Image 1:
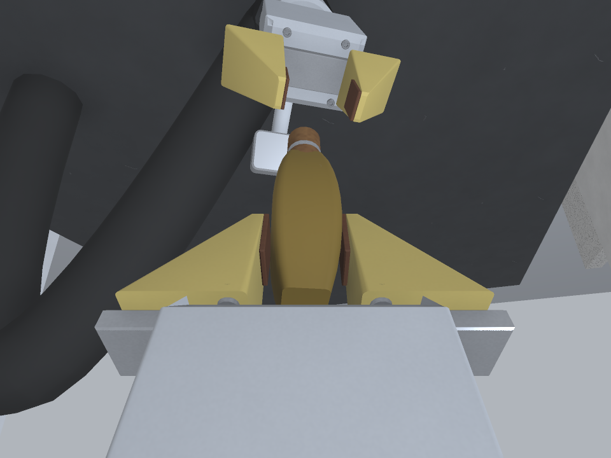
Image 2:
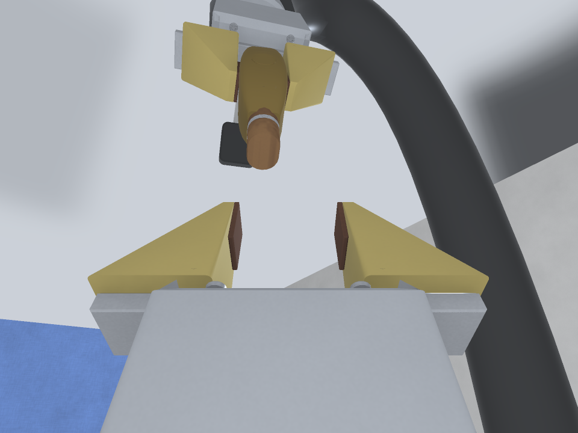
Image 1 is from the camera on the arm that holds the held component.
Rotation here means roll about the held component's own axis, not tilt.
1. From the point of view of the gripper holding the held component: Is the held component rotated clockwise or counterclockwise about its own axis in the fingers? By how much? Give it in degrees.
Clockwise, 5°
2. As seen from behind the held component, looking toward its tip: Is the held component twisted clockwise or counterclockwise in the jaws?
Clockwise
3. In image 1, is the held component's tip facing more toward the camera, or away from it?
Away
